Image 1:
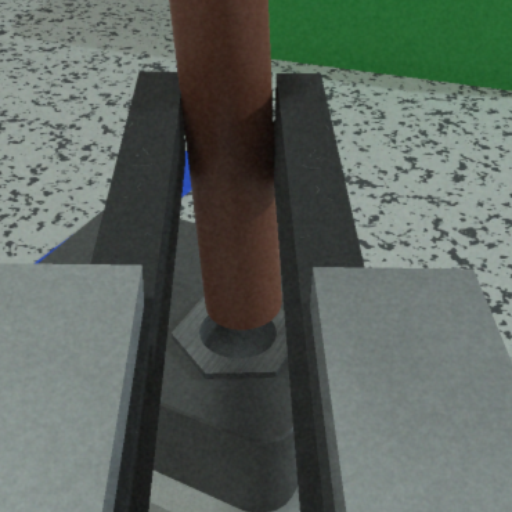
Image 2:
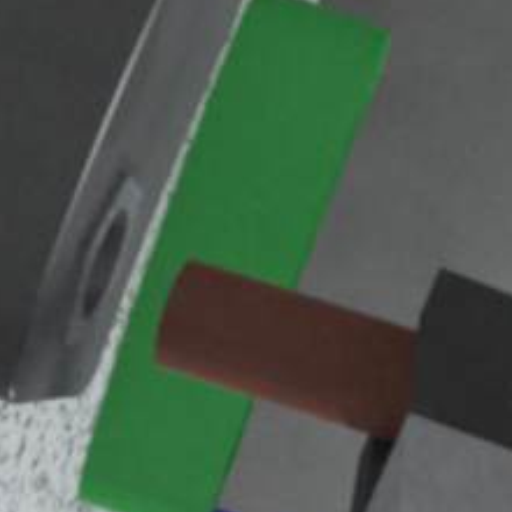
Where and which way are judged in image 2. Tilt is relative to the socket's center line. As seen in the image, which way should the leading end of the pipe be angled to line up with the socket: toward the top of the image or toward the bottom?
top

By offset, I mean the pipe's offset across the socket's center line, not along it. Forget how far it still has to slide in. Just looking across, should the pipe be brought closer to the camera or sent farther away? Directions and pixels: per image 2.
farther away

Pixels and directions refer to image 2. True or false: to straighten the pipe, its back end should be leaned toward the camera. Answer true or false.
false

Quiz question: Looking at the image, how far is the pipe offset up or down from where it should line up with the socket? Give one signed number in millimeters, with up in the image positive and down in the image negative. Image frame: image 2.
-3.5 mm

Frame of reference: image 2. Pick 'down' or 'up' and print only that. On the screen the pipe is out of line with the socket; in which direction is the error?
down

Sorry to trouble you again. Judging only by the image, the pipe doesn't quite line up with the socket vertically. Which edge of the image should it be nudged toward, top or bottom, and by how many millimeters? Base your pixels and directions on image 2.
Top, 3.5 mm
